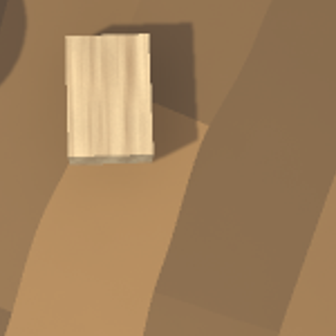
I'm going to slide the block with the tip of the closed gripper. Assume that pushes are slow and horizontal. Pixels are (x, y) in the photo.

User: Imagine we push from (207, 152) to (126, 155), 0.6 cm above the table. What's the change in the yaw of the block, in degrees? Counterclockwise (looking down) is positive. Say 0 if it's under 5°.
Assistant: -26
